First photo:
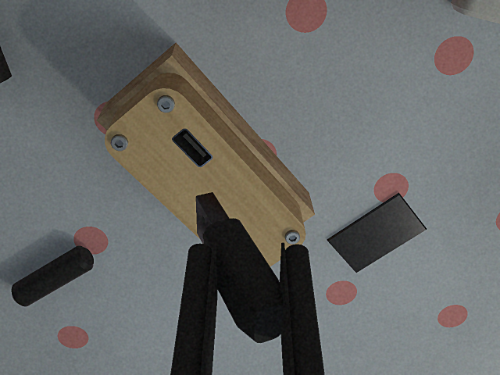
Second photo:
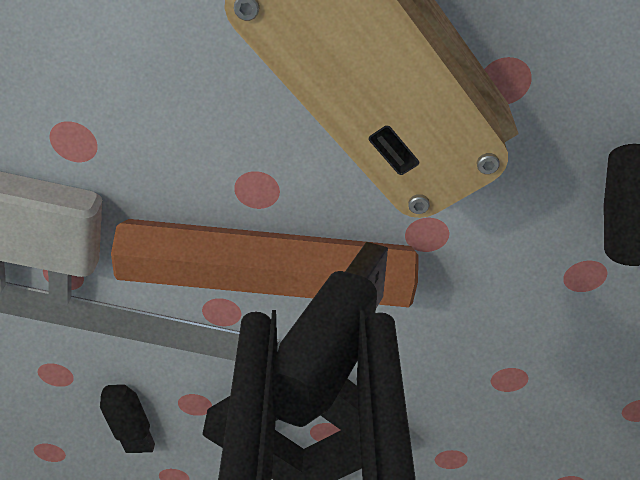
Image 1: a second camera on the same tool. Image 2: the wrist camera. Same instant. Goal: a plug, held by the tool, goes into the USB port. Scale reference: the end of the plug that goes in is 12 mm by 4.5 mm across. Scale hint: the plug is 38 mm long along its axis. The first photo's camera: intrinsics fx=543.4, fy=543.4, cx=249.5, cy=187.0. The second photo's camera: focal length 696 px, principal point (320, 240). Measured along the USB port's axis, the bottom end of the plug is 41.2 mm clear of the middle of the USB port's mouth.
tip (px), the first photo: (204, 212)
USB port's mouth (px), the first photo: (192, 148)
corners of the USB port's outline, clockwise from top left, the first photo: (172, 138), (185, 128), (212, 157), (199, 166)
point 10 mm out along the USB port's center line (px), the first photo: (190, 162)
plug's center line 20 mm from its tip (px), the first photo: (235, 264)
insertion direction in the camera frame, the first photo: [-0.04, -0.49, 0.87]
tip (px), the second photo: (374, 269)
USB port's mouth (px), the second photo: (394, 150)
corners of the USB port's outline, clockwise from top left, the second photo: (369, 138), (387, 126), (418, 163), (400, 174)
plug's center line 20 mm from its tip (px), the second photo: (335, 330)
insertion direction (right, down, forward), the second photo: [0.04, -0.63, 0.78]
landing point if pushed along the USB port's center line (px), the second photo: (371, 155)
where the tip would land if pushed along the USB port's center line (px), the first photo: (208, 143)
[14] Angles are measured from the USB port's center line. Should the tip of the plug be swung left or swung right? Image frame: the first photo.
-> It should be swung right.
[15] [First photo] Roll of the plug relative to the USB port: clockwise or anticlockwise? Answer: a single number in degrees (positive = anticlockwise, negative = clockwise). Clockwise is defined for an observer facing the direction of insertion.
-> -39
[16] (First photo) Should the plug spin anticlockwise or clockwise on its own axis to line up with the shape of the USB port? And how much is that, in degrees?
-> 39 degrees anticlockwise
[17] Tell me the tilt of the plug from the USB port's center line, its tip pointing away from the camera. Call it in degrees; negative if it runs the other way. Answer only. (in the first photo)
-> -4
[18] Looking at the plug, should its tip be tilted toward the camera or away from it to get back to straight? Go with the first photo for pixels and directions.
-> away
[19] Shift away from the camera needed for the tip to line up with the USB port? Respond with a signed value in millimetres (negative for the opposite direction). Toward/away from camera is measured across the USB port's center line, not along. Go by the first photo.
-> +2
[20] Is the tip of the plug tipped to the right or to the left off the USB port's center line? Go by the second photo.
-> right
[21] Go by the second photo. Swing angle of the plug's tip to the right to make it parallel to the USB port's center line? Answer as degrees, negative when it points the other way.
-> -20
